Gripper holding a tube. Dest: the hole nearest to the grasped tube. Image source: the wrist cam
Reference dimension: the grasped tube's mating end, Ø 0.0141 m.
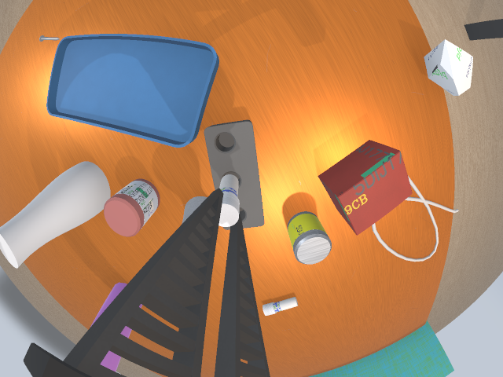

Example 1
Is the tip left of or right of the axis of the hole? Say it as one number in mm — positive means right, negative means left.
-1.0
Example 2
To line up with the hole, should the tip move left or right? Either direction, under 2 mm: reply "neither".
neither
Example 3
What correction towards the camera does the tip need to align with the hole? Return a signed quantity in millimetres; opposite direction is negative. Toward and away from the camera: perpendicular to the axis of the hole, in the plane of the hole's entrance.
-0.5
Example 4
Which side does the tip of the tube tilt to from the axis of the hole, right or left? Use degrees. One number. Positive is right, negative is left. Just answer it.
-2
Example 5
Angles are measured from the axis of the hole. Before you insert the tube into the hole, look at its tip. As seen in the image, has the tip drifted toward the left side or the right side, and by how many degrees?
The left side, 2 degrees
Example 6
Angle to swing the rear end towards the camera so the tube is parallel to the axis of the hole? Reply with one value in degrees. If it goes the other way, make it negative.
+5
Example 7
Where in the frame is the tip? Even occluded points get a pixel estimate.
[229, 182]
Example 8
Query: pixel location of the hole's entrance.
[231, 181]
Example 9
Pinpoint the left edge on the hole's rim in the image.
[222, 179]
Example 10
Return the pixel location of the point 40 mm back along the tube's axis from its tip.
[225, 209]
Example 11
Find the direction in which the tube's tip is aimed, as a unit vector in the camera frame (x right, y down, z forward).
[0.01, -0.48, 0.88]
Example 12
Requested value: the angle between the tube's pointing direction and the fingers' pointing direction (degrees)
0°
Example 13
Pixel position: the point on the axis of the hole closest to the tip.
[230, 182]
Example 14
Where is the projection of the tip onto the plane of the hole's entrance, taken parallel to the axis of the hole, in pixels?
[230, 180]
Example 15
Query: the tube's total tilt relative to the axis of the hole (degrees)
6°
